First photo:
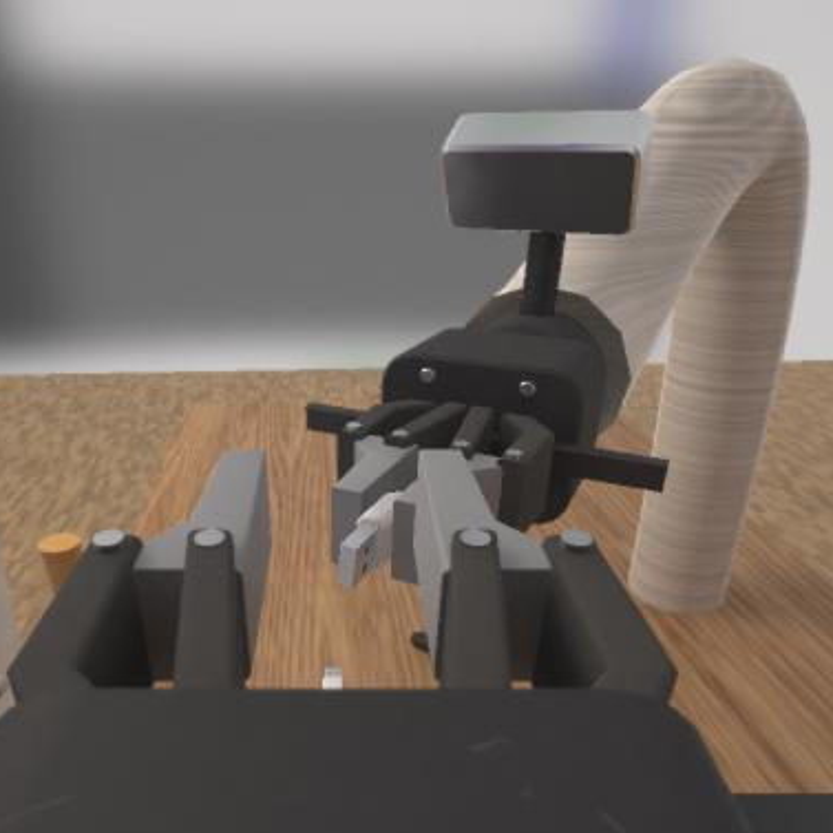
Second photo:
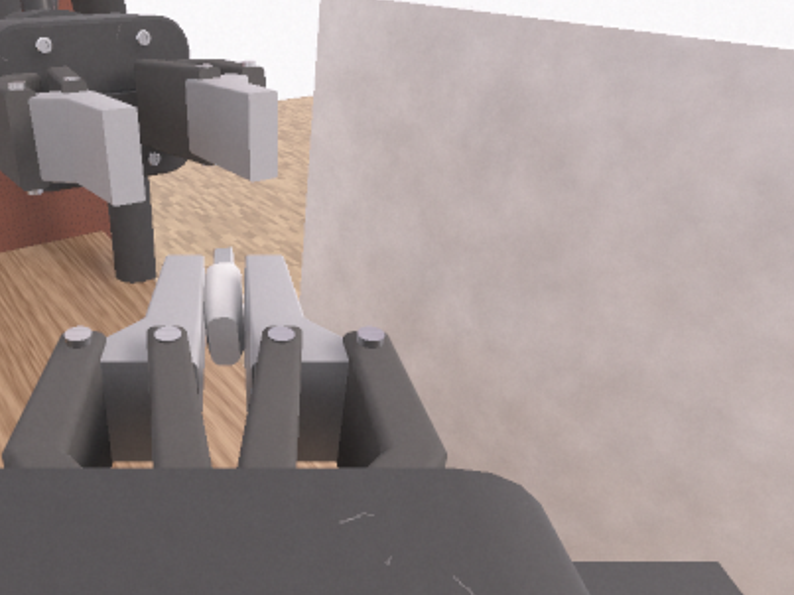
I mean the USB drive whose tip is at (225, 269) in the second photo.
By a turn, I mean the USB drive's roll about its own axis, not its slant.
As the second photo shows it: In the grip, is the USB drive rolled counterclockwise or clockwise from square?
Counterclockwise
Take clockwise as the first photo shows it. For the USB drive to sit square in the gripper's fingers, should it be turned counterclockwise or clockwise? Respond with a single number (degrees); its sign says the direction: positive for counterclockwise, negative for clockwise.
6
